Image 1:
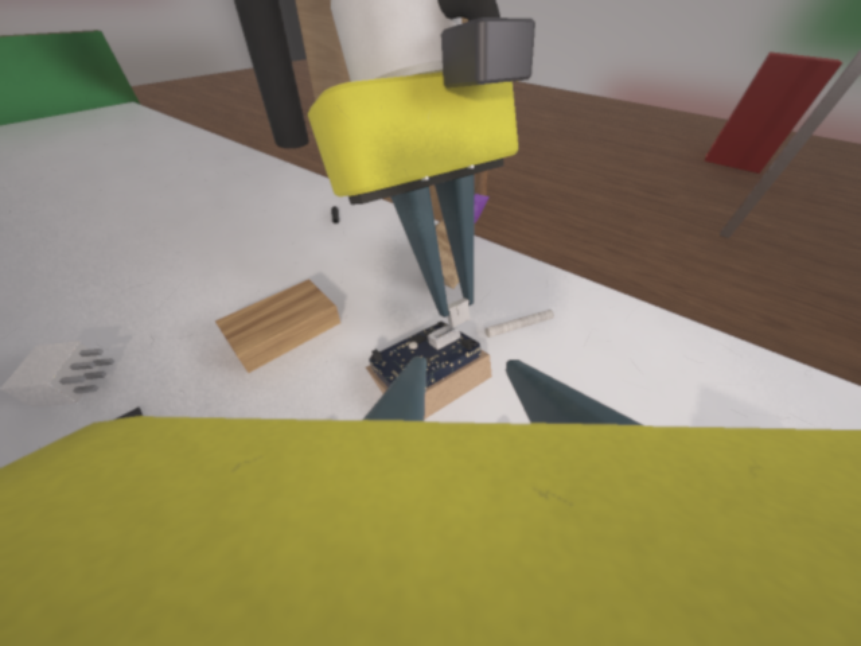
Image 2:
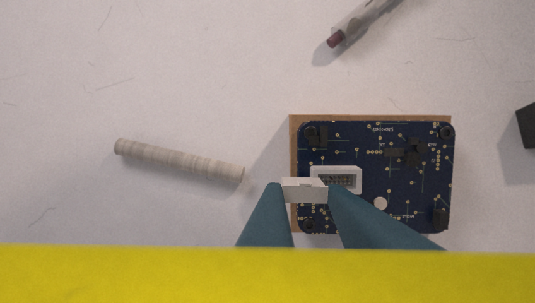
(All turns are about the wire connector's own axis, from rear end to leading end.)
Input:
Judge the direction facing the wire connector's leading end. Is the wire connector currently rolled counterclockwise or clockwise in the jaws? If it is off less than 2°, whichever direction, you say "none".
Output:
none

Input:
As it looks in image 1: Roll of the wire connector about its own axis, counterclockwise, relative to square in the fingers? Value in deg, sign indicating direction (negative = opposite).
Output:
0
